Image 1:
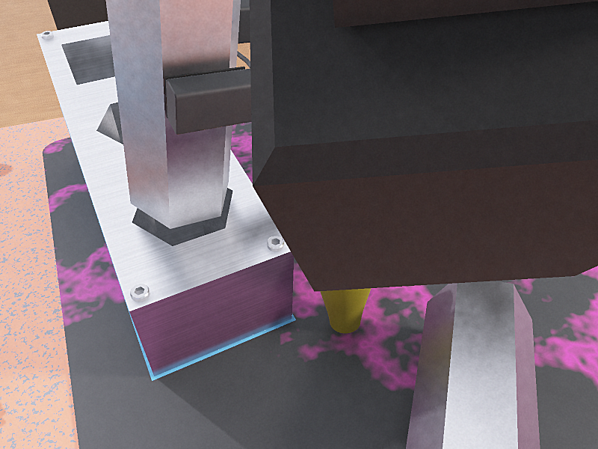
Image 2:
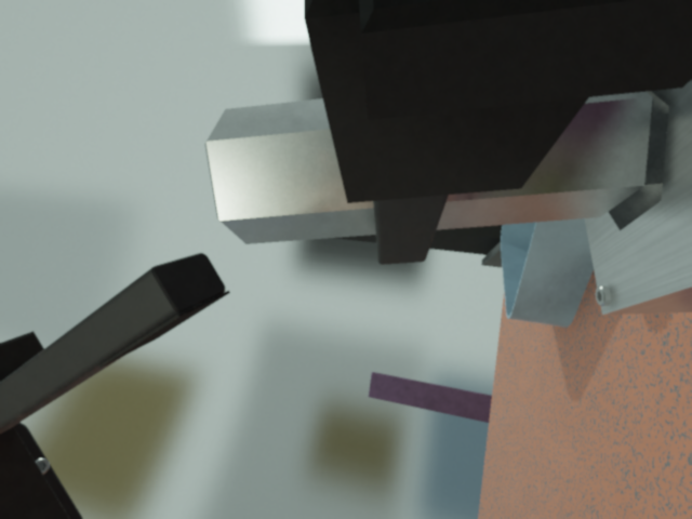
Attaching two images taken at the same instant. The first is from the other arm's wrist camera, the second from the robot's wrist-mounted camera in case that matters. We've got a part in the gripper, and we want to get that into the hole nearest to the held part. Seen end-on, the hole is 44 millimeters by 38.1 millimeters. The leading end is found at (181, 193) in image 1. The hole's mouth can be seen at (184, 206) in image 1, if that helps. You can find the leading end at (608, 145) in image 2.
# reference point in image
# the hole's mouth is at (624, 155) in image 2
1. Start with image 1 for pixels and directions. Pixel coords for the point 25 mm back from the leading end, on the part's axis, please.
(180, 147)

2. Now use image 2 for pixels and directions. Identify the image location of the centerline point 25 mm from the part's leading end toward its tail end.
(519, 153)

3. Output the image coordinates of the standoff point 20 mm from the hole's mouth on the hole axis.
(548, 163)

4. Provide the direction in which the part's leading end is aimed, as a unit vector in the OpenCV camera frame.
[0.99, -0.07, -0.09]

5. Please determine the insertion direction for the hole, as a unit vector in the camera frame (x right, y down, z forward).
[0.98, -0.06, -0.20]

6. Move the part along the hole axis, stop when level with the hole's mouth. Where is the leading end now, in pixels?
(622, 143)

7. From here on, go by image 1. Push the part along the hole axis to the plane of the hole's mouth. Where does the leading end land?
(182, 200)

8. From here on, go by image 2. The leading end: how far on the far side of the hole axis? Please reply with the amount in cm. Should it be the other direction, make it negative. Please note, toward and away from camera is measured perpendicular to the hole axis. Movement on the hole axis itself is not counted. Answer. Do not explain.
0.1

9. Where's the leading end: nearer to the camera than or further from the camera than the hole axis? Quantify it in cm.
further, 0.1 cm

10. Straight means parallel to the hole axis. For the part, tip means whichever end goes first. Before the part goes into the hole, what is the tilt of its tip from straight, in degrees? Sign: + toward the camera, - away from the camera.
-6.8°

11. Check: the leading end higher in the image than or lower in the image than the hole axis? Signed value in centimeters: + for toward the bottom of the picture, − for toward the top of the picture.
-0.3

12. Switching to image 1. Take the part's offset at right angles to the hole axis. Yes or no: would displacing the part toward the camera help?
Yes

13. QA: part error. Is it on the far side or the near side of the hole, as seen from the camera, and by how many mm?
Far side, 4 mm

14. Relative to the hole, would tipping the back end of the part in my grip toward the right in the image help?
No
